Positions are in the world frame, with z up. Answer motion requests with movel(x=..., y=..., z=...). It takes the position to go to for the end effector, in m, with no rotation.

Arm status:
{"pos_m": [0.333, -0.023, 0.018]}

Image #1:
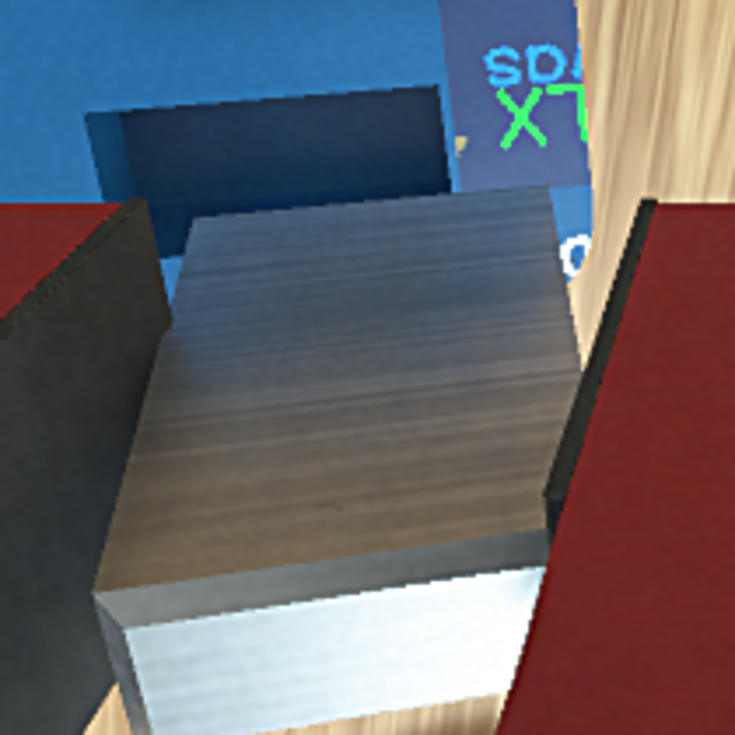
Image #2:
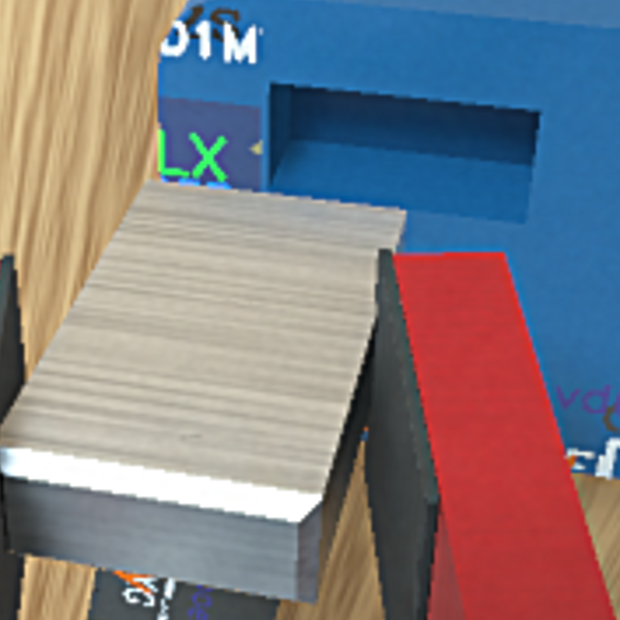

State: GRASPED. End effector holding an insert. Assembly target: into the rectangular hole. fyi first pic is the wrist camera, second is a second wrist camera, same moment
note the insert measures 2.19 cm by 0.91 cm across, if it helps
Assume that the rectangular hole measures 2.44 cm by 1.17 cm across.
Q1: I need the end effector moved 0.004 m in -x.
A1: movel(x=0.329, y=-0.023, z=0.018)
